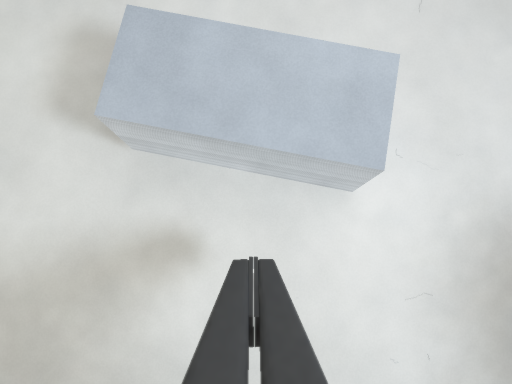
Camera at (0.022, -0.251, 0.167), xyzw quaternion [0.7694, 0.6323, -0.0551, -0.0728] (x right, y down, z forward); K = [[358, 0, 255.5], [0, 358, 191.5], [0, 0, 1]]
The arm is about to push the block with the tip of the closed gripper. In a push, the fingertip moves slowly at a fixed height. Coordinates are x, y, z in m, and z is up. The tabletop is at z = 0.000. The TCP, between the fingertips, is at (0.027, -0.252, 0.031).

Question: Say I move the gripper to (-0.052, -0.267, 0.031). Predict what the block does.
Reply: It slides, and turns clockwise by about 30° (seen from above).
